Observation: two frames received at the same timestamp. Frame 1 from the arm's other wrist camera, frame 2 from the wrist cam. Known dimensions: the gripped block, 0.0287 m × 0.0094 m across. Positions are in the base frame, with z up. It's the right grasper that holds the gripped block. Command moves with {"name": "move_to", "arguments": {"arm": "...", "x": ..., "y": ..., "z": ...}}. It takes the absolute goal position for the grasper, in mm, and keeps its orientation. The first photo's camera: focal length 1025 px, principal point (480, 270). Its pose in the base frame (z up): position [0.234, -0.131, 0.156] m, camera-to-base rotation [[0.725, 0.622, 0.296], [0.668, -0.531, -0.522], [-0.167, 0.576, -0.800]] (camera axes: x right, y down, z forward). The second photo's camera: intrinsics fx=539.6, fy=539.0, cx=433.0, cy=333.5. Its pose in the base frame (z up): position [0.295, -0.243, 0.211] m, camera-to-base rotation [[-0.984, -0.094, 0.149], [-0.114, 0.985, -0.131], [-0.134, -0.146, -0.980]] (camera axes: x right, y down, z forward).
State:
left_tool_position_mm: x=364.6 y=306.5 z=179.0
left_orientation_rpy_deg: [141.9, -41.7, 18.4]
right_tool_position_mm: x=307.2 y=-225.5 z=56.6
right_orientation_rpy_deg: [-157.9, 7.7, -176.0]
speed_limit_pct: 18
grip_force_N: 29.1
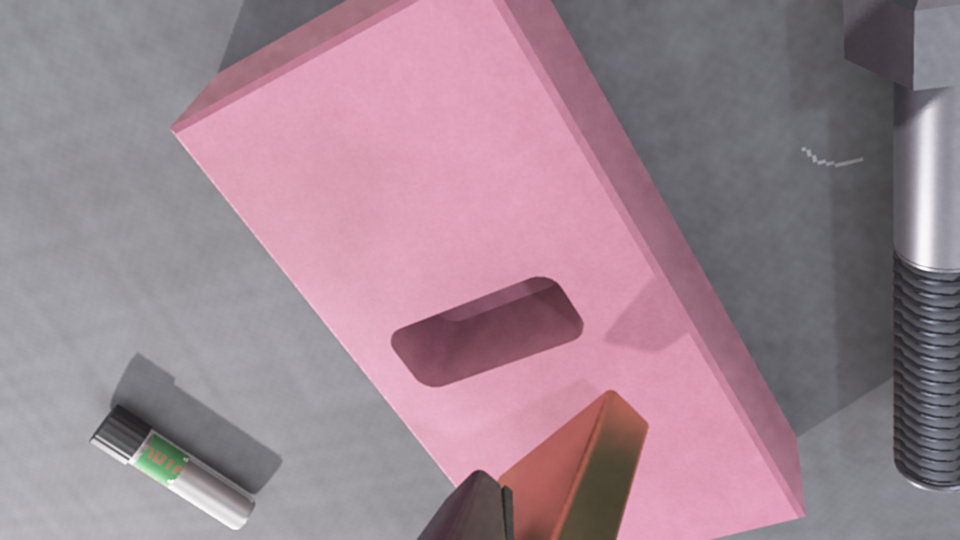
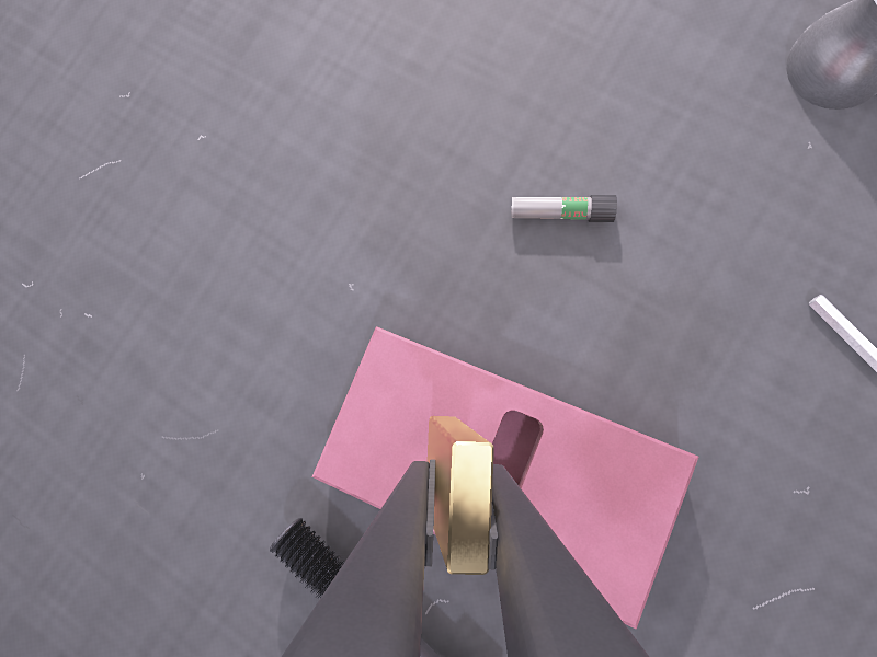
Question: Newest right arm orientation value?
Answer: [-157.9, 7.7, -176.0]
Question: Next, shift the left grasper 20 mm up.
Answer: {"name": "move_to", "arguments": {"arm": "left", "x": 364.6, "y": 306.5, "z": 199.0}}
